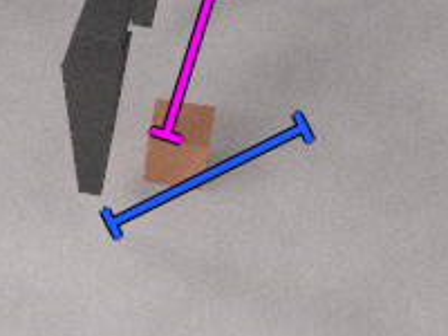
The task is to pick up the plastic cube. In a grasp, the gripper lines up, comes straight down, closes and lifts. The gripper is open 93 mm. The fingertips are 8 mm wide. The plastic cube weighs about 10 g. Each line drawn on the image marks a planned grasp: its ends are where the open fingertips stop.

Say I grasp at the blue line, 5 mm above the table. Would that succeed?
No
